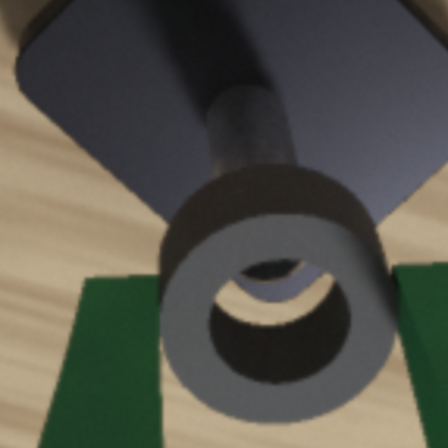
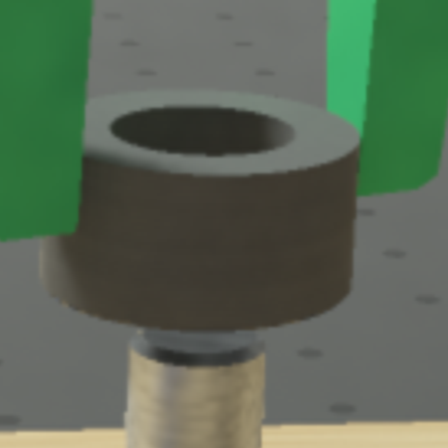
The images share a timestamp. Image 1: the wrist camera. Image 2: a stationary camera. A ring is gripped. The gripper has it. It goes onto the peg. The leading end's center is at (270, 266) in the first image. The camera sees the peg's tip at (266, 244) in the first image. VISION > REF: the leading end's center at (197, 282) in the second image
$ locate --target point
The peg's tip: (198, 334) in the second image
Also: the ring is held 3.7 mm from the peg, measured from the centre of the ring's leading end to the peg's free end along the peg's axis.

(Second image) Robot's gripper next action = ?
It's lined up and straight, so guide it straight on.
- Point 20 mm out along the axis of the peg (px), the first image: (283, 348)
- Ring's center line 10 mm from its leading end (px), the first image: (279, 317)
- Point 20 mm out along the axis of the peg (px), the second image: (211, 58)
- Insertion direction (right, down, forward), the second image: [-0.08, 0.97, 0.23]
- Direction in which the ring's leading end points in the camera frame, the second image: [-0.08, 0.97, 0.24]
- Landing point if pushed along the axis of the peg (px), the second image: (194, 332)
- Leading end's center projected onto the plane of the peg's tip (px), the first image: (267, 248)
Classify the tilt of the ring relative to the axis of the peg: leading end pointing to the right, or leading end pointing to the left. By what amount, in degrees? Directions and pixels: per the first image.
0°
